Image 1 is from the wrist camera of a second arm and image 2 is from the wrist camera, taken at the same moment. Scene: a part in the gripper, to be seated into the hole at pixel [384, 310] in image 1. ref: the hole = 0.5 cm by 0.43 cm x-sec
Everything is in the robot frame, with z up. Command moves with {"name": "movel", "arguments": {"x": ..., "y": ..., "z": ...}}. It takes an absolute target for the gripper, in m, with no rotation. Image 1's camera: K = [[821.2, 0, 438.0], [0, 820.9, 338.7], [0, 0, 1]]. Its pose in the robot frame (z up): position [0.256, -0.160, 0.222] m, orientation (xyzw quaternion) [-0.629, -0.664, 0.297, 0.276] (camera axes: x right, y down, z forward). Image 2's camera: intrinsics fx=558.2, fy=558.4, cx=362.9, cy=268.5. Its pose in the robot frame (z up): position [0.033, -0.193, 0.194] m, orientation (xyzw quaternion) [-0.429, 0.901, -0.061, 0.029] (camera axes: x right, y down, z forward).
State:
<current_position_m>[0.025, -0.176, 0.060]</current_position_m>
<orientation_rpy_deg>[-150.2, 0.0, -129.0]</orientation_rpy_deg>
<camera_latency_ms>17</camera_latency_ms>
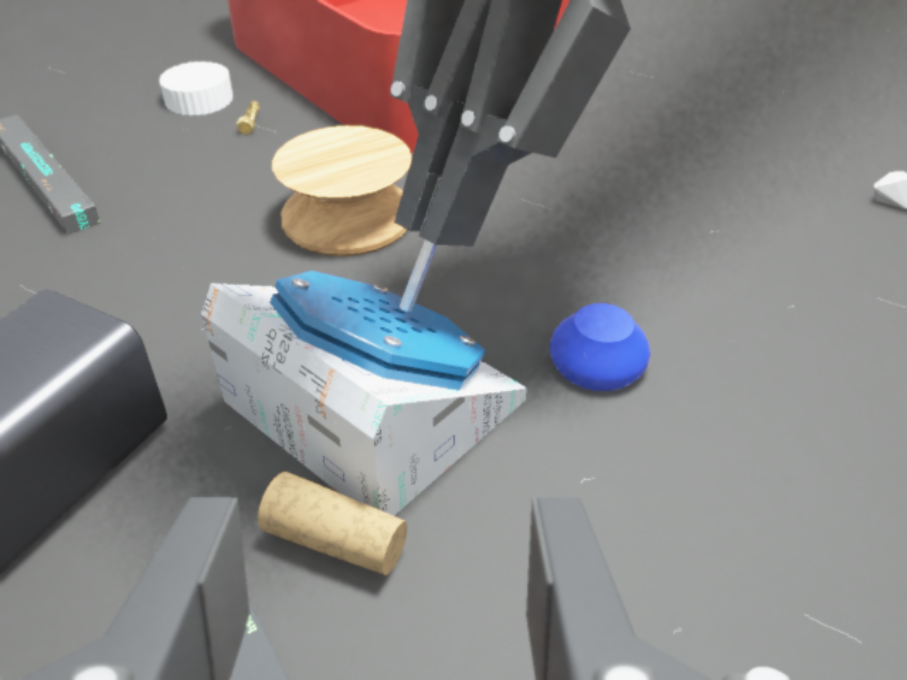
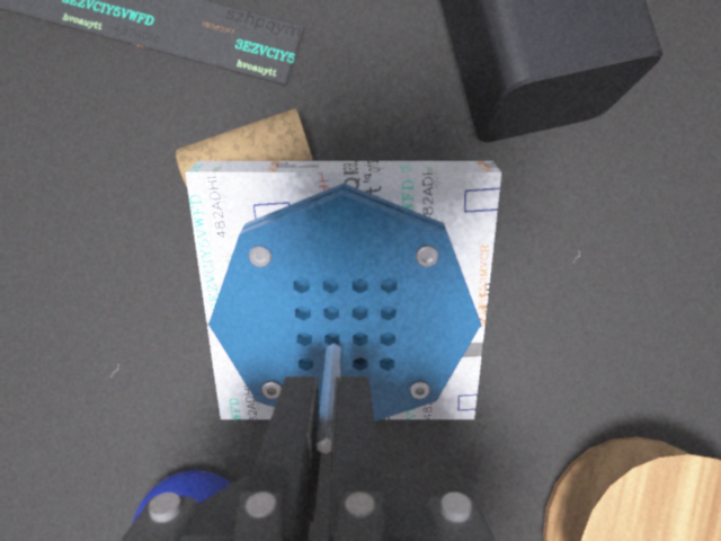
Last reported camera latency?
17 ms
